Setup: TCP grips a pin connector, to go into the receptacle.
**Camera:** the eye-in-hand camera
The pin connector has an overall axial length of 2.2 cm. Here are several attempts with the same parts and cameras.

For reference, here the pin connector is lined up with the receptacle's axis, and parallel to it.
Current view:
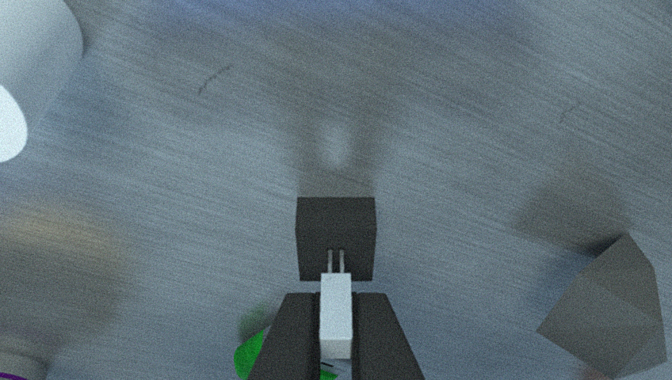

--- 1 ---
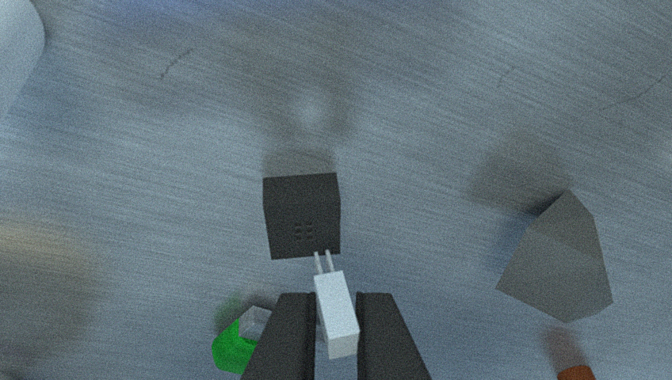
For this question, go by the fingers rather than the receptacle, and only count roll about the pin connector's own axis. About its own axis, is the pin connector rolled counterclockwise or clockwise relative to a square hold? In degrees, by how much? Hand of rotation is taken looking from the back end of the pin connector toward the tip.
0°
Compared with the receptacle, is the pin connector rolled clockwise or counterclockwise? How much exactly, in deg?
0°
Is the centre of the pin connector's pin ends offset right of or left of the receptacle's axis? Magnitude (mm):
3.4 mm right
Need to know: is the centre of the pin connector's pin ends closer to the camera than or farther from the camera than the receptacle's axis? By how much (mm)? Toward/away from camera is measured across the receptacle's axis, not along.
0.0 mm
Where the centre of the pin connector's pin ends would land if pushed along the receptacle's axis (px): (318, 230)

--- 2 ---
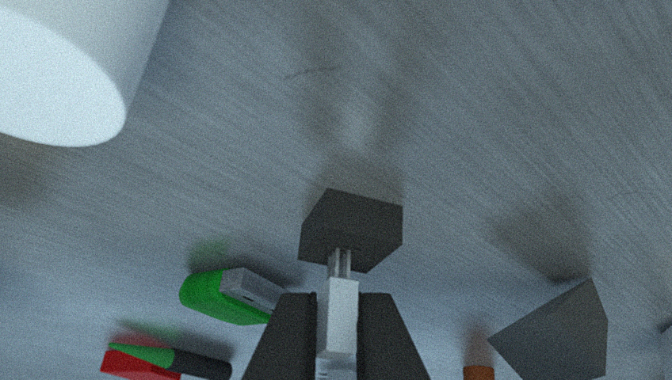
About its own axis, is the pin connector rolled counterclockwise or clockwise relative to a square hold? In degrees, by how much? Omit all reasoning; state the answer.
18° clockwise
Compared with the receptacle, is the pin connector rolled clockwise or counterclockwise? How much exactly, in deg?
1° counterclockwise
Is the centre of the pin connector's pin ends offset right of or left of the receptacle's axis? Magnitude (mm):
1.6 mm left
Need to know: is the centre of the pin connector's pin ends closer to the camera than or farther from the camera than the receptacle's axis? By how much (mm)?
0.4 mm farther
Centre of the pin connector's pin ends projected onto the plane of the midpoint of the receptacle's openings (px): (339, 252)

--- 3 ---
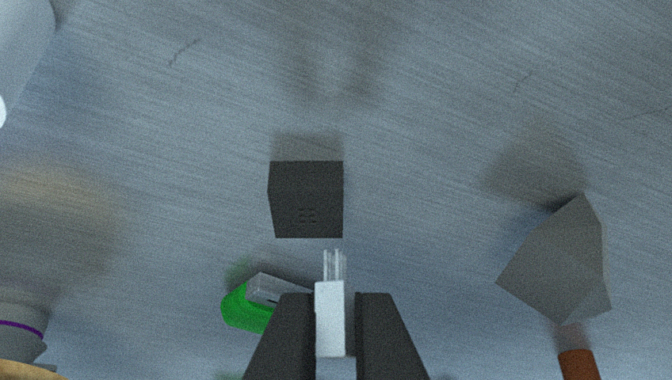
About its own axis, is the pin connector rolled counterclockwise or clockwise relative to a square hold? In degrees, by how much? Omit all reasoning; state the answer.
18° counterclockwise
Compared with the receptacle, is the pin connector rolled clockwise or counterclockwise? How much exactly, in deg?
18° counterclockwise
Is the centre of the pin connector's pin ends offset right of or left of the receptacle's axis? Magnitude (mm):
6.5 mm right
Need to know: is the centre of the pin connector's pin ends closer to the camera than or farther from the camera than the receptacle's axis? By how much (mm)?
4.9 mm closer
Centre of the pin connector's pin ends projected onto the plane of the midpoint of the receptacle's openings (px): (335, 204)

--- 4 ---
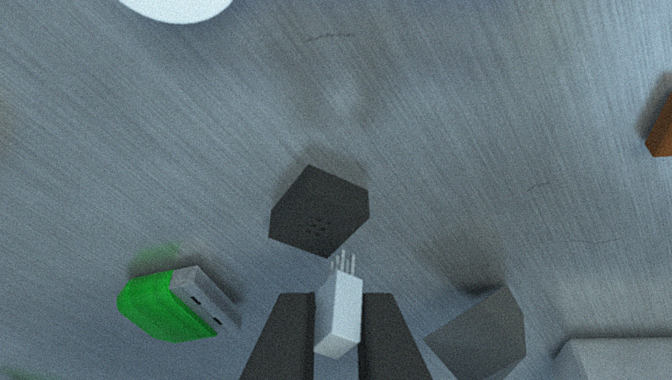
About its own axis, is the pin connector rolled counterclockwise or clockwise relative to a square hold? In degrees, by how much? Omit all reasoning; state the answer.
29° clockwise
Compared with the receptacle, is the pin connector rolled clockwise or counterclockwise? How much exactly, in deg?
3° counterclockwise
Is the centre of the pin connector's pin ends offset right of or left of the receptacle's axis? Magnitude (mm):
5.8 mm right
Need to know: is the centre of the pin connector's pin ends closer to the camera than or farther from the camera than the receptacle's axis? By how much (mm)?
3.0 mm closer
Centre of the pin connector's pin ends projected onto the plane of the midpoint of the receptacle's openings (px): (341, 220)

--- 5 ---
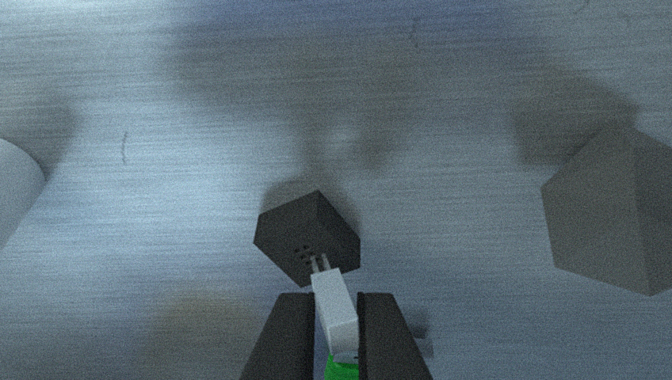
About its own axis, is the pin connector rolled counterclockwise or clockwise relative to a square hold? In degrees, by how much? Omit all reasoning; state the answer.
5° counterclockwise
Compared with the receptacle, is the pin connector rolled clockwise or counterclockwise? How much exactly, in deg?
27° clockwise
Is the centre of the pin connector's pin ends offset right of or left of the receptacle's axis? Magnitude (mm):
2.7 mm right
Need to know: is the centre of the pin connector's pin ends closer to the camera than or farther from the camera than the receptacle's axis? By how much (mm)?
1.8 mm closer
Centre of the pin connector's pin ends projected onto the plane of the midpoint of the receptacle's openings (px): (320, 251)

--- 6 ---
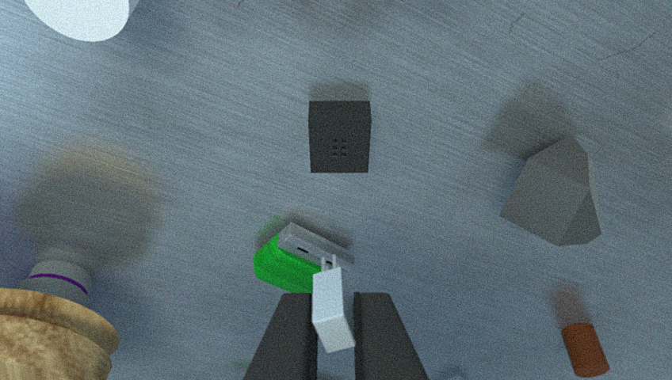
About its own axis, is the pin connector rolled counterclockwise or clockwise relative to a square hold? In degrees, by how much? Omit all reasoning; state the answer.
18° counterclockwise
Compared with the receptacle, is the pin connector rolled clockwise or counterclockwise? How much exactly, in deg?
17° counterclockwise
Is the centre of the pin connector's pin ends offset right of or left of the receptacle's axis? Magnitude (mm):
1.9 mm left
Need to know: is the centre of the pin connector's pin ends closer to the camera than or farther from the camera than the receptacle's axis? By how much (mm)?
0.3 mm closer
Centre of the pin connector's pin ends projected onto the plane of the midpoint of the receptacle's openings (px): (333, 147)

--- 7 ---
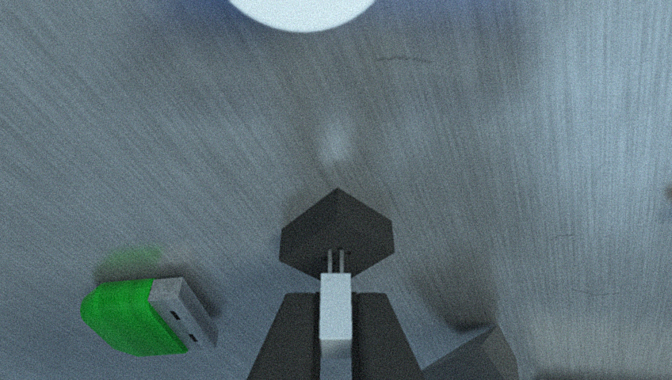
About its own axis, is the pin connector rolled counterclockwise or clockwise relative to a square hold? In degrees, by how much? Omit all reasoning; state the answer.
0°
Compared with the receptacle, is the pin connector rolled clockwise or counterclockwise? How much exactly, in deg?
43° counterclockwise
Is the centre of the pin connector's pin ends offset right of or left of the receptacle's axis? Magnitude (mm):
0.1 mm left
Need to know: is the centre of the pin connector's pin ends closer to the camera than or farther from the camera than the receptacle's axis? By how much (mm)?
0.1 mm farther
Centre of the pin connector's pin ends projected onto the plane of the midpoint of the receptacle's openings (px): (335, 256)
